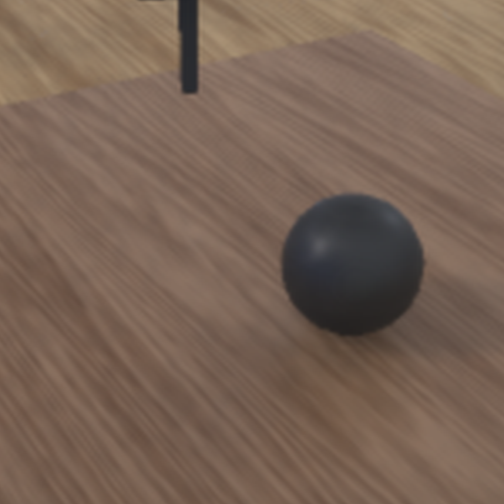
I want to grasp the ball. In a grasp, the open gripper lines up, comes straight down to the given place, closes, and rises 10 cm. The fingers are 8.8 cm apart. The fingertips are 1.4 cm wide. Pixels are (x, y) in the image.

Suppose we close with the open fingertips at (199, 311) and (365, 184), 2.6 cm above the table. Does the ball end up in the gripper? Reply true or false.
false
